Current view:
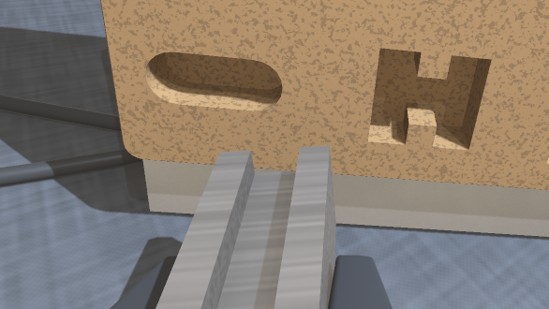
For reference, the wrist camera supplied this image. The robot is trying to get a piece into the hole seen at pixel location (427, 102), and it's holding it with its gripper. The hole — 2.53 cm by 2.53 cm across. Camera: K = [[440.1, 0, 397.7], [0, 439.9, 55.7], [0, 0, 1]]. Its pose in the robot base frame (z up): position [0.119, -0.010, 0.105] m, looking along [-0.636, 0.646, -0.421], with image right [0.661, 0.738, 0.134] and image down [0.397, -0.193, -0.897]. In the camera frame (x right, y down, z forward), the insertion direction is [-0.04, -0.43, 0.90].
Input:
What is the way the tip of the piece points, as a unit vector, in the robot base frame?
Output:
[-0.81, 0.59, 0.01]

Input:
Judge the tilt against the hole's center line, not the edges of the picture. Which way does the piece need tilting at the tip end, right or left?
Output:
Right

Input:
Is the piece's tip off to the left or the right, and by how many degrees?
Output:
The left, 3°

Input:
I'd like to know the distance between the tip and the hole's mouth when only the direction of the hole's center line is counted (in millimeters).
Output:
12.0 mm

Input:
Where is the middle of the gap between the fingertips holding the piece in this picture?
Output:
[272, 264]

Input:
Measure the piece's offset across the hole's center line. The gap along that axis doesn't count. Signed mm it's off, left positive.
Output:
31.6 mm

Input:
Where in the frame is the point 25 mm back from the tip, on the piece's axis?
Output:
[262, 289]

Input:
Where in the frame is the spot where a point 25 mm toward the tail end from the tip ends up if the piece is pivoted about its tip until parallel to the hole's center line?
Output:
[253, 288]

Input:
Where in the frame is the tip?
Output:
[282, 185]

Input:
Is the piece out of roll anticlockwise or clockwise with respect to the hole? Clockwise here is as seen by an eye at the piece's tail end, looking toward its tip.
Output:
anticlockwise

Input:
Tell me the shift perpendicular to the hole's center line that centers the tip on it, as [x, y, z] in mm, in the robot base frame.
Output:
[19.5, 23.9, 17.5]

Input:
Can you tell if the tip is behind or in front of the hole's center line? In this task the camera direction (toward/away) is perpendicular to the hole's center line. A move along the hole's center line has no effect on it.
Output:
behind

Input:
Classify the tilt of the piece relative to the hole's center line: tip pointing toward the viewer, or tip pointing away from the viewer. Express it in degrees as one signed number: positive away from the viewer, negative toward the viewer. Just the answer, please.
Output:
-1

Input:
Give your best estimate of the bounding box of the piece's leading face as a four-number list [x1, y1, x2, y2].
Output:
[230, 147, 330, 220]

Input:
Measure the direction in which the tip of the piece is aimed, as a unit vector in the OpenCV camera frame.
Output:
[-0.10, -0.44, 0.89]

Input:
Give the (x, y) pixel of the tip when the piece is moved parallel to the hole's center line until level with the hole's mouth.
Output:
[291, 151]

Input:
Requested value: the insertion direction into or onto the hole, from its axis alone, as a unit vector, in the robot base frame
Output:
[-0.77, 0.63, 0.00]

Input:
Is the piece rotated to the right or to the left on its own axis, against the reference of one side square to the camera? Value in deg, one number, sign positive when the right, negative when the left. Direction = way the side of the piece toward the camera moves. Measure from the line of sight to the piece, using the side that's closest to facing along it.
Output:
-15
